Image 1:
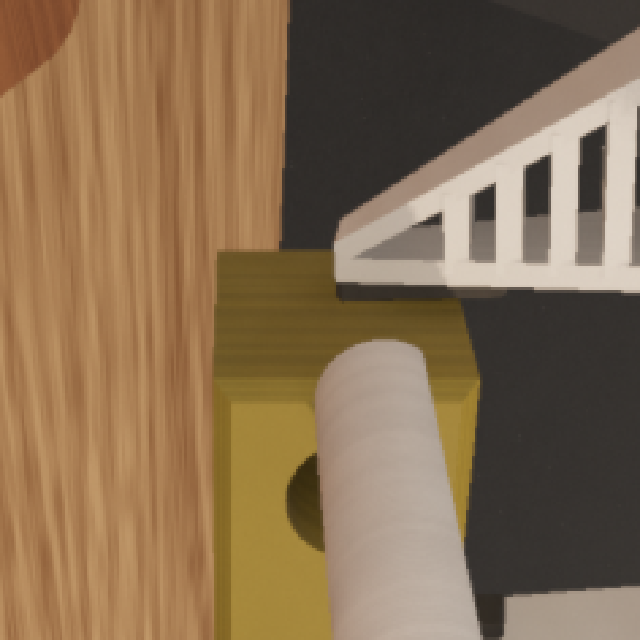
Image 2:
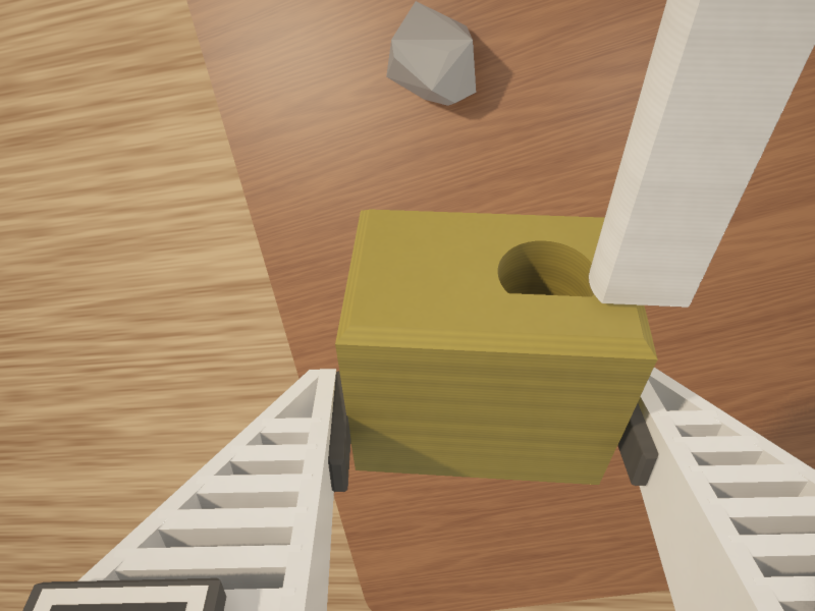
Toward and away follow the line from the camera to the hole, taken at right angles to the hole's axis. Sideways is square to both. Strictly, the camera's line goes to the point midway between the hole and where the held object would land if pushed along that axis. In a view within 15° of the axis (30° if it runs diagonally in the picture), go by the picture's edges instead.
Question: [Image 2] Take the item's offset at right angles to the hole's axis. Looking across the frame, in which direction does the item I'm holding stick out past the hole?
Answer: To the right.
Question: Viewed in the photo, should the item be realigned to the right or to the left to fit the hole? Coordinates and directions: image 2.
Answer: Left
